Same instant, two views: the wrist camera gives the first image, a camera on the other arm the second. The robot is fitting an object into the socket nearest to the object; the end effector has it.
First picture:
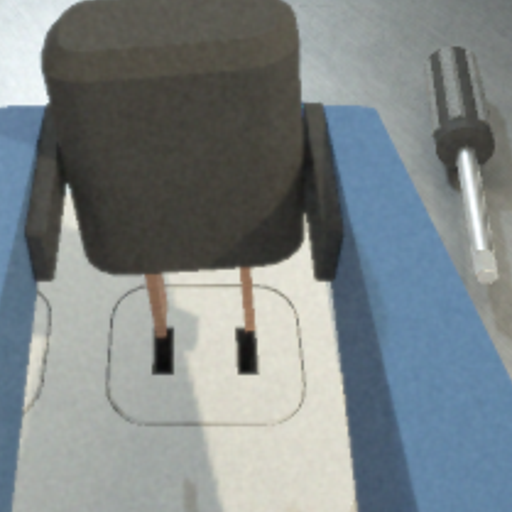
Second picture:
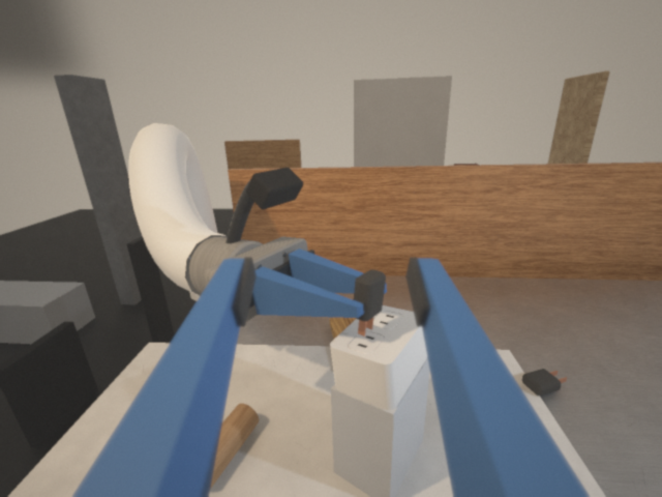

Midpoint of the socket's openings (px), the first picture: (205, 350)
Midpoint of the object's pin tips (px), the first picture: (205, 317)
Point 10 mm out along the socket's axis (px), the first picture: (206, 314)
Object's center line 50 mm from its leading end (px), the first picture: (167, 21)
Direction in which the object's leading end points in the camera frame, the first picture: [0.10, 0.82, 0.56]
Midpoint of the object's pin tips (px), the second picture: (365, 331)
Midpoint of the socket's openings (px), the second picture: (366, 341)
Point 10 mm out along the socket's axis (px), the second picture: (365, 331)
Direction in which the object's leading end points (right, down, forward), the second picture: [-0.06, 0.95, 0.31]
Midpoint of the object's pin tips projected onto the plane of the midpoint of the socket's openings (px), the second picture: (366, 341)
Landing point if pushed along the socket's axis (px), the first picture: (204, 351)
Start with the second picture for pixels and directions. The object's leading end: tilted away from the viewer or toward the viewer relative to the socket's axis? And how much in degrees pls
Toward, 1°
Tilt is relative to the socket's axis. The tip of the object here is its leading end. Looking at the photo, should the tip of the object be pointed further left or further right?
It should be pointed further right.
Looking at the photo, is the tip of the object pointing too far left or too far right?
It's pointing too far left.
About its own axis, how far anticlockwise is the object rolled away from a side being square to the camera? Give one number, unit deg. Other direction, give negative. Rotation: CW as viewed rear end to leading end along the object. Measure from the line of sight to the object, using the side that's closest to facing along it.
-26
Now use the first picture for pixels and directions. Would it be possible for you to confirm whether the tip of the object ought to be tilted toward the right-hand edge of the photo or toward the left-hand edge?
It ought to be tilted toward the left-hand edge.
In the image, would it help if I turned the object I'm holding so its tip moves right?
No
